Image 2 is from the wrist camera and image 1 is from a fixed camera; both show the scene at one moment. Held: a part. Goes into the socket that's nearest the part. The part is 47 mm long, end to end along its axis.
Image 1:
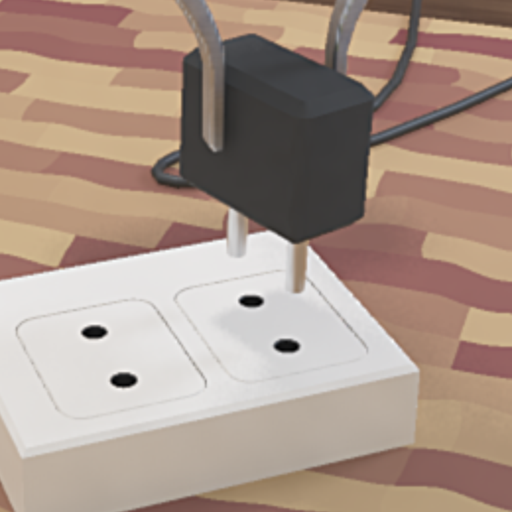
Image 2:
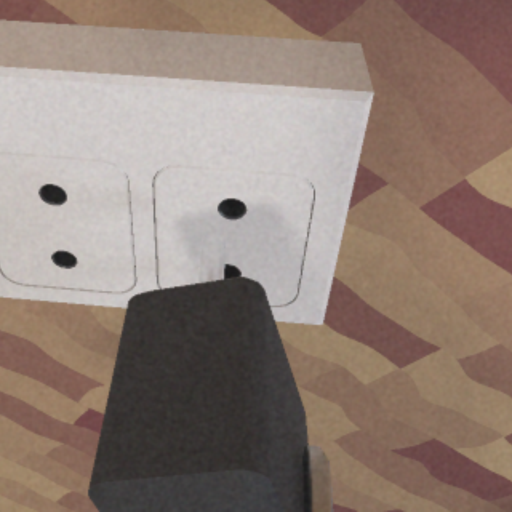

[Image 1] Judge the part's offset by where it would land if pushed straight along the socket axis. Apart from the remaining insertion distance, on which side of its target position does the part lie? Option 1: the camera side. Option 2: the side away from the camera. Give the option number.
2
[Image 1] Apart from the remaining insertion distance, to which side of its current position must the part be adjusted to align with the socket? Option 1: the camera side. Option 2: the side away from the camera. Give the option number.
1
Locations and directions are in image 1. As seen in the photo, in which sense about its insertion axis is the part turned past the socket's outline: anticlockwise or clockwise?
anticlockwise
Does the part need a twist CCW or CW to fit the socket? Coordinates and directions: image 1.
It needs a 17.1° twist CW.
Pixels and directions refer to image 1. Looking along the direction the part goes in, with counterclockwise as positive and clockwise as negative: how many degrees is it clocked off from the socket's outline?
17.1°
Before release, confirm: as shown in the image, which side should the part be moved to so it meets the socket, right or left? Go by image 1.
Right
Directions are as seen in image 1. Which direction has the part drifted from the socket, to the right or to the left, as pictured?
It has drifted to the left.
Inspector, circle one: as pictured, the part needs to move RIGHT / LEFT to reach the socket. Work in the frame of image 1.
Right
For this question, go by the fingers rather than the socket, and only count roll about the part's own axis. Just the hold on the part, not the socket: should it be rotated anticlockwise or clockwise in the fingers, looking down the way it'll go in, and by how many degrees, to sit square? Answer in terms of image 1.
Clockwise, 17.1°
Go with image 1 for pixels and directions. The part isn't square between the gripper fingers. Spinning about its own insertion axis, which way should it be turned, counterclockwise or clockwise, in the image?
clockwise
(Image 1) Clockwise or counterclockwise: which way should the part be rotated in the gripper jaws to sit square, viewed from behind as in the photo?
Clockwise
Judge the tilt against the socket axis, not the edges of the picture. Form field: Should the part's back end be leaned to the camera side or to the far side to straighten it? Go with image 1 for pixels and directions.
The back end should be leaned 2.2° to the camera side.
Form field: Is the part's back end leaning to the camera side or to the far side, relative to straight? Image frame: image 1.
The back end leans 2.2° to the far side.
